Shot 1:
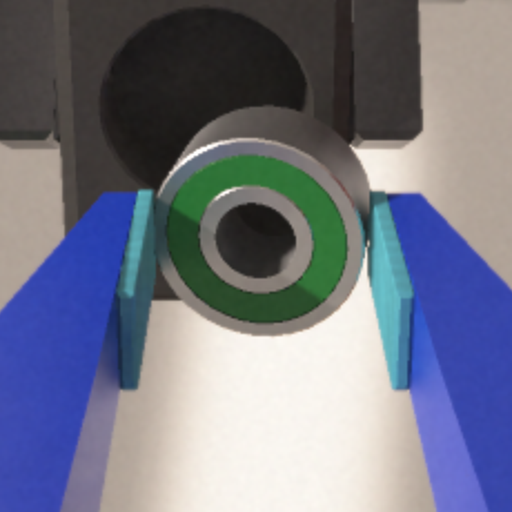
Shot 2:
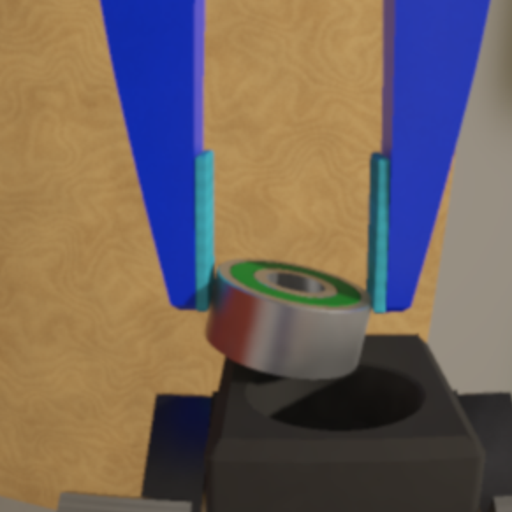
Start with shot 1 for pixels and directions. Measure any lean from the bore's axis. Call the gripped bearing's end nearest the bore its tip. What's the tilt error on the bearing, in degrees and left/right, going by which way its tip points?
11° right
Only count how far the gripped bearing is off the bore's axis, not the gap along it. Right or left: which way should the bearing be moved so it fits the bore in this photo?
left
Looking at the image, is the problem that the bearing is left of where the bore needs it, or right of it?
It's right of it.
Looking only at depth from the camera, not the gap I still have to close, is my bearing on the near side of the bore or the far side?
It's on the far side.
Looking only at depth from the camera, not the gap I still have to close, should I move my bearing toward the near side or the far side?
Toward the near side.
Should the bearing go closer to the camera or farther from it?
Closer
